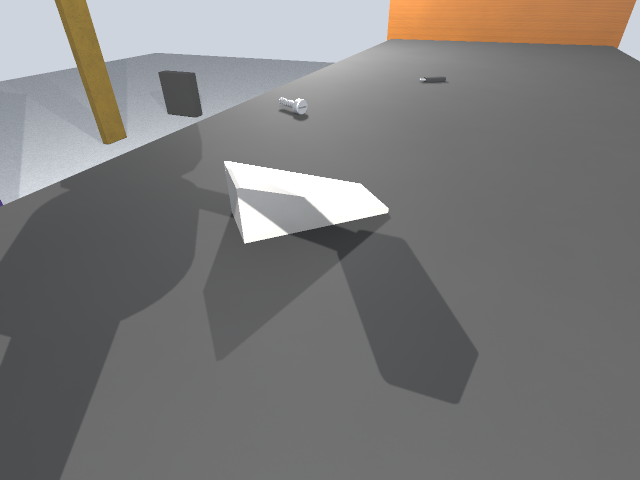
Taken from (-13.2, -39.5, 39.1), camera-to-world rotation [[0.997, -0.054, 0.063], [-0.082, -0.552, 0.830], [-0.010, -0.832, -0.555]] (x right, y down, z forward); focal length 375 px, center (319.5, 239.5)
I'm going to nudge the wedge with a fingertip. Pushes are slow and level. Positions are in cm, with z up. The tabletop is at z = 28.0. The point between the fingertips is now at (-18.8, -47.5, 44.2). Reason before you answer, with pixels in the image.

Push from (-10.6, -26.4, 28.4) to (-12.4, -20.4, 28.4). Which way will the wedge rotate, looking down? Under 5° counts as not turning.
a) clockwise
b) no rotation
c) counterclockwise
Center of mass: (289, 199)
Path: (356, 273) to (309, 210)
Looking along the push, its line passes 1.0 cm right of the center of mass.
Pushing on the right turns it counterclockwise.
Answer: c
